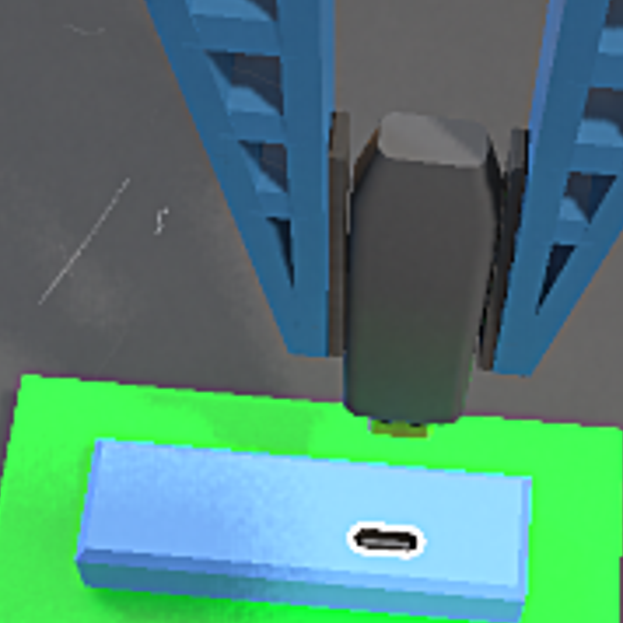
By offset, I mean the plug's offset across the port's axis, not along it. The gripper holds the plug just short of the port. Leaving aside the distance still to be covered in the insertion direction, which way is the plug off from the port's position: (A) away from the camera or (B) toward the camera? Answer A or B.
A
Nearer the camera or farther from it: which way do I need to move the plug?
Nearer the camera.
